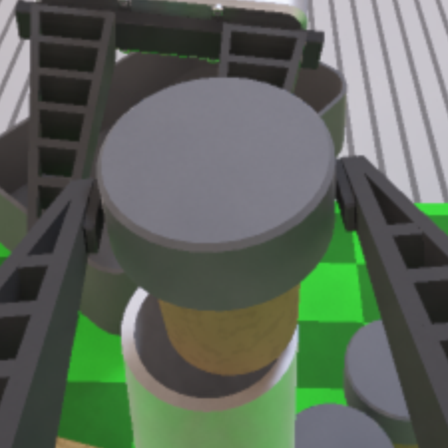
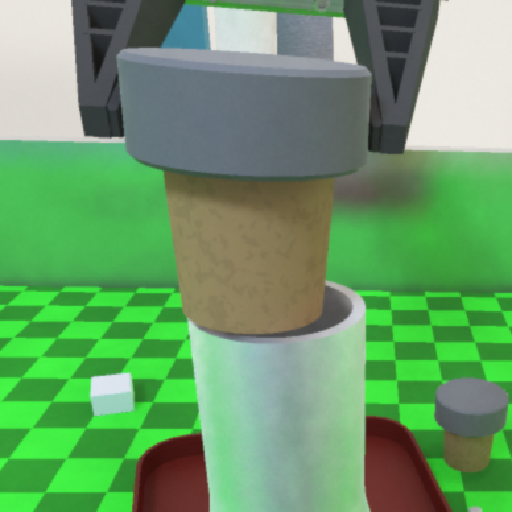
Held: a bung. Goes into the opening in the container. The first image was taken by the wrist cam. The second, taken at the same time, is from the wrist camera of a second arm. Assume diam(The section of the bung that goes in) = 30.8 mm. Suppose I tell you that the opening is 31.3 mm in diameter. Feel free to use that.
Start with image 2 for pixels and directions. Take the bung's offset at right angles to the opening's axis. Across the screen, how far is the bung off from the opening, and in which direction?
4.9 mm to the left
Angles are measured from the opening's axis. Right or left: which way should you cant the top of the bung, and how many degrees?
Left, 3 degrees
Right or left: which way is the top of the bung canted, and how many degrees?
Right, 3 degrees
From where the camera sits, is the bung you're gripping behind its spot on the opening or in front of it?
In front
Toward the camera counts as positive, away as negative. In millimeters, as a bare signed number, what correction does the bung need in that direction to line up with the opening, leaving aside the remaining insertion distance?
-2.2
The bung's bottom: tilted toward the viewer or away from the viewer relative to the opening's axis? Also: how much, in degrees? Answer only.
toward, 1 degree
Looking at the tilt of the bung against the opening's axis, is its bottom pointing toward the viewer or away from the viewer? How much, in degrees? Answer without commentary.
toward, 1 degree
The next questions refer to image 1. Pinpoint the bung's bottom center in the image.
(231, 312)
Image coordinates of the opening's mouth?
(209, 326)
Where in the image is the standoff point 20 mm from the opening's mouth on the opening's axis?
(205, 259)
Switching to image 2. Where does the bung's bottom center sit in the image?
(253, 307)
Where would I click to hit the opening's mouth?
(277, 306)
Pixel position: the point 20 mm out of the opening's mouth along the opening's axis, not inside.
(272, 210)
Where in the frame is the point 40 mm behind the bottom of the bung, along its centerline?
(249, 95)
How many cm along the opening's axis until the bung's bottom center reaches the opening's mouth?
0.09 cm
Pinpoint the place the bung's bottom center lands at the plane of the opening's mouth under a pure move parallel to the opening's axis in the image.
(254, 311)
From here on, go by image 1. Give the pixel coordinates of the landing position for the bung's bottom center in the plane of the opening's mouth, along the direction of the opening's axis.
(231, 315)
